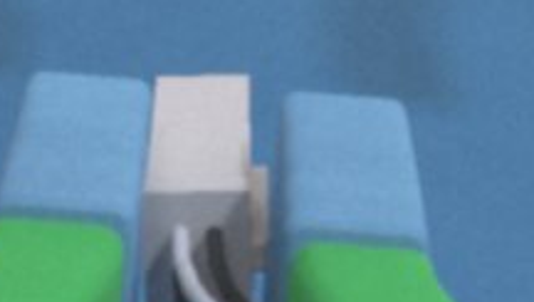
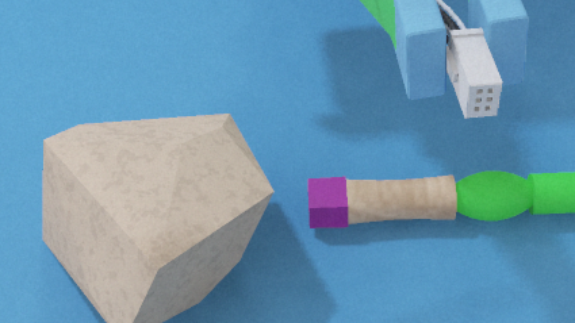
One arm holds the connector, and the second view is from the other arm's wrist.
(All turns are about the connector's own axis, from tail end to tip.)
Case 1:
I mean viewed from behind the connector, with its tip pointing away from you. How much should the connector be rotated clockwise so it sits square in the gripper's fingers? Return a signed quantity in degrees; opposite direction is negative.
6
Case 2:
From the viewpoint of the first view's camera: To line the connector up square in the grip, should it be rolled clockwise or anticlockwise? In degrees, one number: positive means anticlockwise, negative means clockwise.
-6
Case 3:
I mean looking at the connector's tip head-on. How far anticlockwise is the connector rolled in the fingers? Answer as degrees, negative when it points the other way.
-6
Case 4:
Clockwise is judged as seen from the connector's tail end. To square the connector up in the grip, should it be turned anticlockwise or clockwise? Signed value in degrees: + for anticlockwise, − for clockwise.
-6
